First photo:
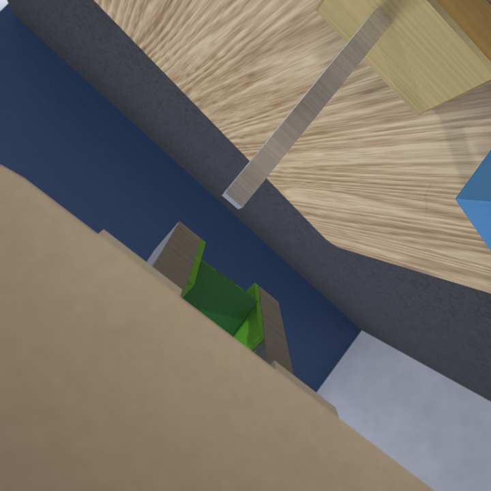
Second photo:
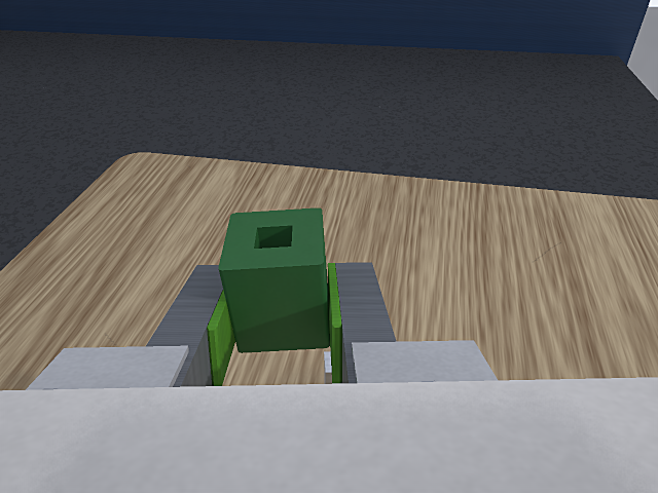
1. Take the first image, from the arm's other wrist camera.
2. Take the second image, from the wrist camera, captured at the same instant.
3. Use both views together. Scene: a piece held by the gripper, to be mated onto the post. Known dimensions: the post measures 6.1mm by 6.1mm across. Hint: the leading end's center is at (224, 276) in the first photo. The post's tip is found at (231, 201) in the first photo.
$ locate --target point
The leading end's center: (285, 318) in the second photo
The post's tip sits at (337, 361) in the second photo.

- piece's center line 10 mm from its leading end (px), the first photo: (202, 307)
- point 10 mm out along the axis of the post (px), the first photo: (209, 229)
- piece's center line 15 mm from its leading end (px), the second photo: (277, 261)
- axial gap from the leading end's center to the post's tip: 17.4 mm
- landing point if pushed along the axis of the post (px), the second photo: (289, 372)
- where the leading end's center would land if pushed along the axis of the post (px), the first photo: (264, 226)

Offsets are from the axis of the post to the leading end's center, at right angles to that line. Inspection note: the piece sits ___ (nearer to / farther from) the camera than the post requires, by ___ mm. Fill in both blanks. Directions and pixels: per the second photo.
Nearer to, 2.8 mm

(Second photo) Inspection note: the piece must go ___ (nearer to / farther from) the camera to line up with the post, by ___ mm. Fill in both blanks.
Farther from, 2.8 mm

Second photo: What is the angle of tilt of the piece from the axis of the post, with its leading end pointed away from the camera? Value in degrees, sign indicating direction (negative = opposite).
-2

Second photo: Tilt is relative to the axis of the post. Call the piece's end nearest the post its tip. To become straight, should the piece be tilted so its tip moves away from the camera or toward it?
It should be tilted so its tip moves away from the camera.

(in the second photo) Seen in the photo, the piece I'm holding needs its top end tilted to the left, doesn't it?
No

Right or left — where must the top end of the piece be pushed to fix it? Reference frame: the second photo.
It must be pushed to the right.

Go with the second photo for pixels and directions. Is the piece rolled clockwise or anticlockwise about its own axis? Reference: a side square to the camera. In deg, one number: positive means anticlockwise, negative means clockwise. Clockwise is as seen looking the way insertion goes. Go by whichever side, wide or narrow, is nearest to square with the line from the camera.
-8

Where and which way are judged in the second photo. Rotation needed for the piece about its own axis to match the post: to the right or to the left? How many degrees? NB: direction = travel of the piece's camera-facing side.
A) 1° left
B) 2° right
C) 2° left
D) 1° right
B

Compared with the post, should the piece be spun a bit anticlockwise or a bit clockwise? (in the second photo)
anticlockwise
